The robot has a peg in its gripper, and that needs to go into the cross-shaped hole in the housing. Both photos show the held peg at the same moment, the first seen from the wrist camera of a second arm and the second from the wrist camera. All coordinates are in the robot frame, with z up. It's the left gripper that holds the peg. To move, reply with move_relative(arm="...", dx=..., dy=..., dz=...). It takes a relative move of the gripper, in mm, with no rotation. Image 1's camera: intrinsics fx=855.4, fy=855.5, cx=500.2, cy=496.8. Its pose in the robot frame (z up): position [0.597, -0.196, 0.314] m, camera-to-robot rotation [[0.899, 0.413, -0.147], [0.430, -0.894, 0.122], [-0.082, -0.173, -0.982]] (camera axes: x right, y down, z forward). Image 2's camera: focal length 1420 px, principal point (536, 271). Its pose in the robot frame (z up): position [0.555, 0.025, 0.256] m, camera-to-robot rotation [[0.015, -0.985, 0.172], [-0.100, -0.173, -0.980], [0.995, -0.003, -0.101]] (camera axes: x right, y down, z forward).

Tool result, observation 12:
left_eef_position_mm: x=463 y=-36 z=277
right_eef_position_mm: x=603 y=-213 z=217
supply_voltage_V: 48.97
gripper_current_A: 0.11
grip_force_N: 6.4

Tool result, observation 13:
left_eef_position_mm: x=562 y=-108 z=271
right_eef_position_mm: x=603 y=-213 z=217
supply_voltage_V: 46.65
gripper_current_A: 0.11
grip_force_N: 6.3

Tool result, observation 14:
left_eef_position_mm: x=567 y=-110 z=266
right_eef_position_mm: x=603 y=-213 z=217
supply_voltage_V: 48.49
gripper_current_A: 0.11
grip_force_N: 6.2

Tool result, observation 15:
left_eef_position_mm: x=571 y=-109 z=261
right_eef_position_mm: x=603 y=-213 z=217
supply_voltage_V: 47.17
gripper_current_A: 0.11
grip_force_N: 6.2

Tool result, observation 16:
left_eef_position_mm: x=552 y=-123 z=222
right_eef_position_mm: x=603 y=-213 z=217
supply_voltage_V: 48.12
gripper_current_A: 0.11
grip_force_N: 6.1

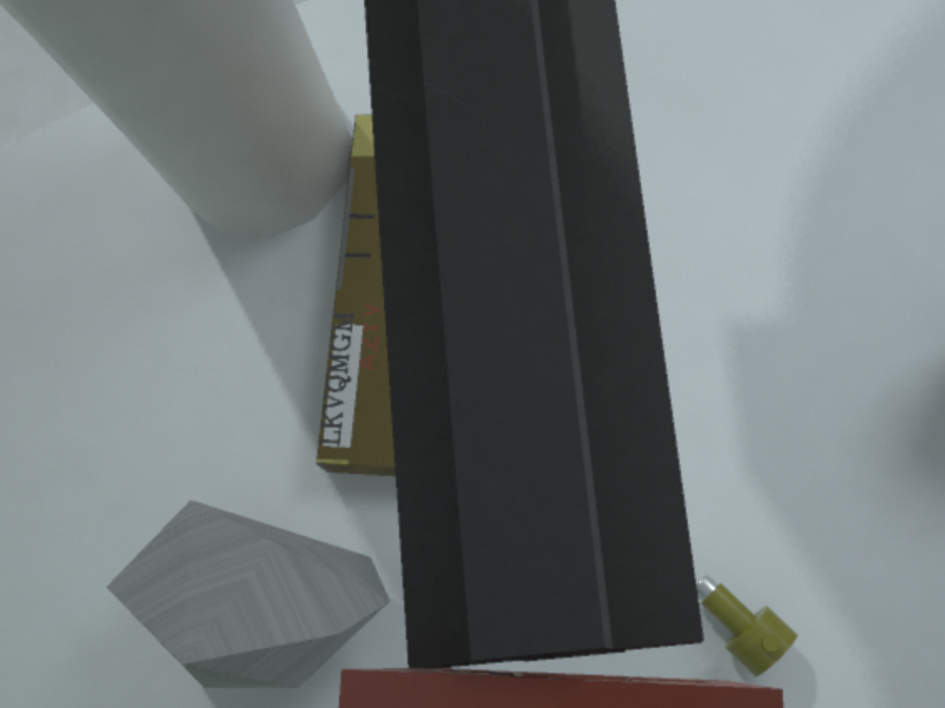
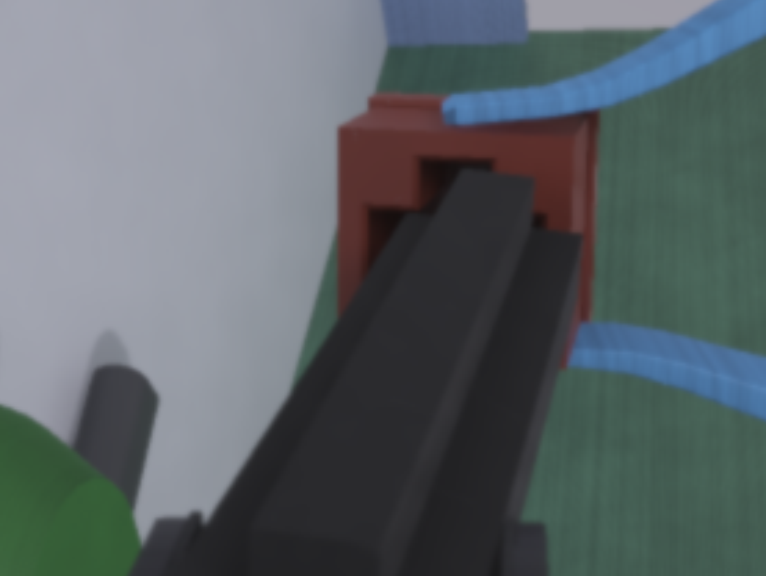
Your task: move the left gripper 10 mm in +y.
move_relative(arm="left", dx=0, dy=10, dz=0)
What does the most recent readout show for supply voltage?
48.12 V
